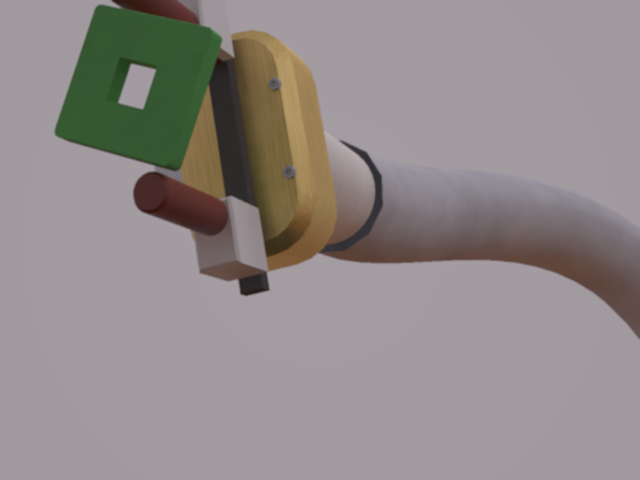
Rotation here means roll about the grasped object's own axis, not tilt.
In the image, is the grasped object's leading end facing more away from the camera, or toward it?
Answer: toward

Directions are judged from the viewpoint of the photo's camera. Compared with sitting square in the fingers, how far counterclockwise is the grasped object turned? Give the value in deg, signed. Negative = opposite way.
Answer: -29

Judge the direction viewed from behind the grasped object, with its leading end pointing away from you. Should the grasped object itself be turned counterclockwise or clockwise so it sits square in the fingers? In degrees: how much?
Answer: 29 degrees clockwise

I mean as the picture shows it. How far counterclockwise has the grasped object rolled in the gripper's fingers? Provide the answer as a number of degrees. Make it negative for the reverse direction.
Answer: -29

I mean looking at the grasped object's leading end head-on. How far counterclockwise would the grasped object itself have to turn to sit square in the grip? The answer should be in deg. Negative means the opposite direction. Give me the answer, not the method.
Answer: 29
